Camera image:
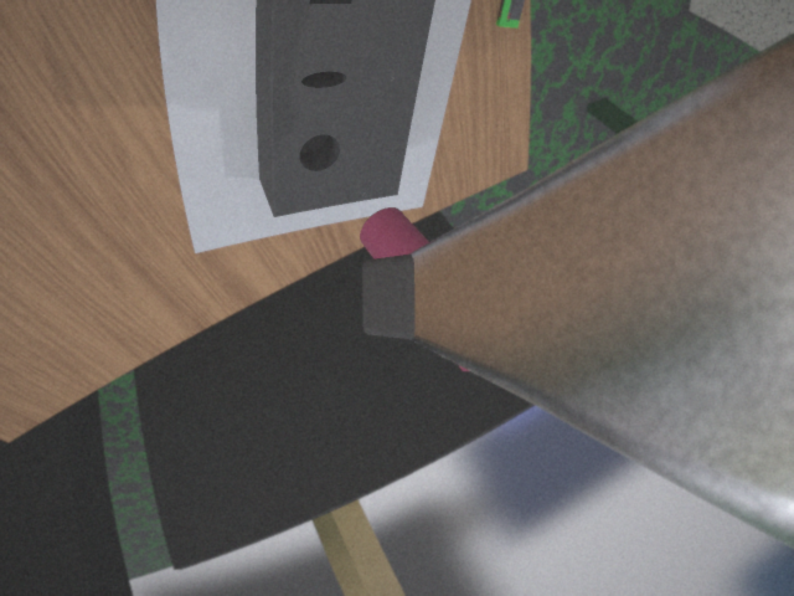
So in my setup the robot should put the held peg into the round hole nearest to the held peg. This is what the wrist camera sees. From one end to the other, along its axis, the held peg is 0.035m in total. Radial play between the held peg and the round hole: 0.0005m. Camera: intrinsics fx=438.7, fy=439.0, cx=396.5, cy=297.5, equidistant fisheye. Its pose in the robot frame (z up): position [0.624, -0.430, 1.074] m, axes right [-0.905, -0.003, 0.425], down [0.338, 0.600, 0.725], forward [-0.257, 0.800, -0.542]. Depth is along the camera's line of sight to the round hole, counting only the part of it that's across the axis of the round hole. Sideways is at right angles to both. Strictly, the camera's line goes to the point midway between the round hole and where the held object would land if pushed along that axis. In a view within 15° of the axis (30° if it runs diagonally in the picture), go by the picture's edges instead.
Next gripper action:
Swing the held peg's back end 7° left and 7° towards the camera, pivoting on its tip. Shift the held peg 2.9 mm left and 2.7 mm away from the camera. Then guide it straight in.
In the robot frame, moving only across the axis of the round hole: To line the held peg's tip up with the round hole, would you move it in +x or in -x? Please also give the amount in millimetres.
+x, 1.7 mm
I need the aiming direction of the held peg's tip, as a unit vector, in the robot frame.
[0.15, -0.08, -0.99]
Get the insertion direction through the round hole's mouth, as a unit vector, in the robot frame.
[0.00, 0.00, -1.00]
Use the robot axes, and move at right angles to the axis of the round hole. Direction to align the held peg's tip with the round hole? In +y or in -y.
+y
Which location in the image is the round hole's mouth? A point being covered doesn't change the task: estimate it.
[320, 153]
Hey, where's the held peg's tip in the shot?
[379, 225]
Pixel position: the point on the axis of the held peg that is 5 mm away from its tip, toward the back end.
[393, 240]
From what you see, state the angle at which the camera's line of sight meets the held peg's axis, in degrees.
56°
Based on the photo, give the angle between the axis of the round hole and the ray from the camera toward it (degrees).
36°
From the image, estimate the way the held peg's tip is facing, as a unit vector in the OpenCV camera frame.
[-0.56, -0.71, 0.43]
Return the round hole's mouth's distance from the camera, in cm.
12.0 cm
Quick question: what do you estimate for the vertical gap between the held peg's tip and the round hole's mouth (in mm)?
36.4 mm
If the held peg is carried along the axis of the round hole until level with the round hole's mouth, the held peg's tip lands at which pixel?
[324, 140]
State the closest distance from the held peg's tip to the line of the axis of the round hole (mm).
3.9 mm
